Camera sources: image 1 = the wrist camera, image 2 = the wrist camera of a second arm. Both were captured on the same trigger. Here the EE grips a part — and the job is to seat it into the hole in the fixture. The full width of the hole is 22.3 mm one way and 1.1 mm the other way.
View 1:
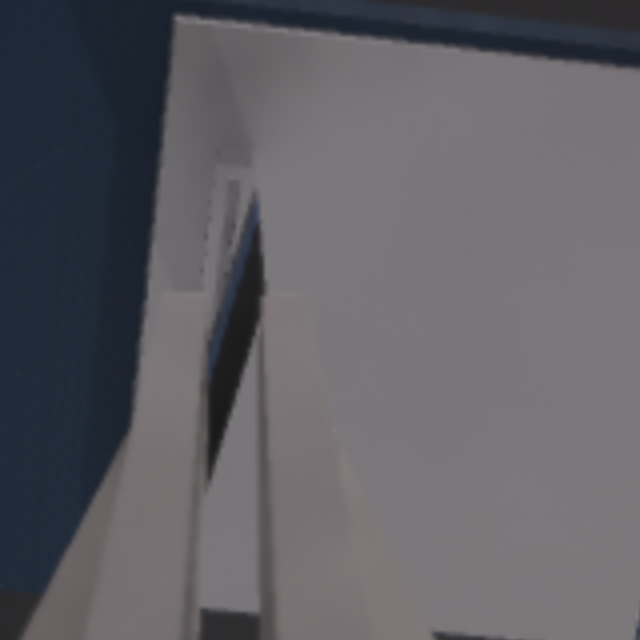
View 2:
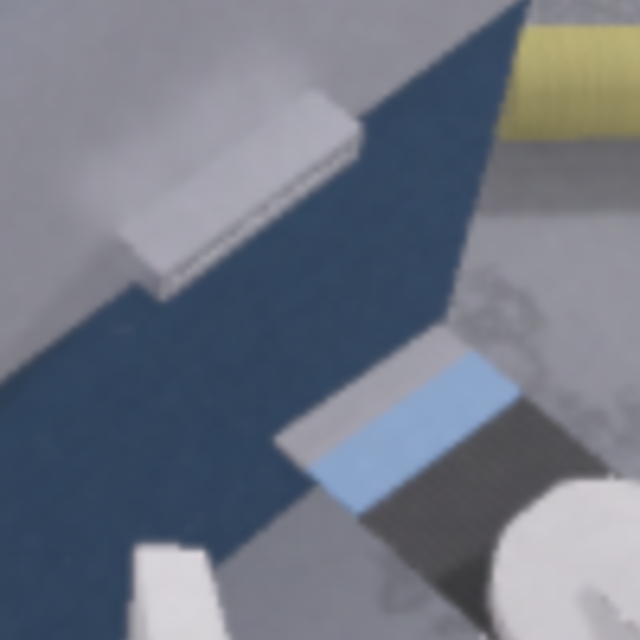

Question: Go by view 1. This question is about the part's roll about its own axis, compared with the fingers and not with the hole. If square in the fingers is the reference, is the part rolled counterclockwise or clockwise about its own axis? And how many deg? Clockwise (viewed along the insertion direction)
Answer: Clockwise, 15°
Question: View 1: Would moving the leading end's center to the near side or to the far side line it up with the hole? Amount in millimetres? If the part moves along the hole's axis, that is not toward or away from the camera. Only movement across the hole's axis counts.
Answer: Far side, 6.3 mm
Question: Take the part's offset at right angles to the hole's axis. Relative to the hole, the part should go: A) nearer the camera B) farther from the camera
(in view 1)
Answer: B
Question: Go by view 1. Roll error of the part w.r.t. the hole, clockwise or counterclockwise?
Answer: Clockwise
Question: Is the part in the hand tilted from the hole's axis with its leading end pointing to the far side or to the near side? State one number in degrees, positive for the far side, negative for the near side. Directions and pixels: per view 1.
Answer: 0
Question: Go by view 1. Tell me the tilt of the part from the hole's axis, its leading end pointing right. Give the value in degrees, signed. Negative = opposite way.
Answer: -1
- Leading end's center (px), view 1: (228,282)
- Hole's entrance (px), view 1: (223,270)
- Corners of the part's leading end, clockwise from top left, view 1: (253,191), (257,192), (203,371), (199,370)
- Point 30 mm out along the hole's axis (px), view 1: (217,388)
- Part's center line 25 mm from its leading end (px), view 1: (230,393)
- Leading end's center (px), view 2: (358,380)
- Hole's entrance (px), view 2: (263,213)
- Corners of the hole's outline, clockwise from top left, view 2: (174,276), (348,147), (347,154), (174,283)
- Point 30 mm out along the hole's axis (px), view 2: (503,425)
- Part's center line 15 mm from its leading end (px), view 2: (485,491)
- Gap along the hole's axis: 18.5 mm
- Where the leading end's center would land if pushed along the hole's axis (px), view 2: (213,249)
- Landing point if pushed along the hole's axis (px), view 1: (230,220)
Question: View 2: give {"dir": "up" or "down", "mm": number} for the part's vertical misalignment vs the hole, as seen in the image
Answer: {"dir": "down", "mm": 5.5}
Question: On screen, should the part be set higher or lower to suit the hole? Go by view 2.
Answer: higher
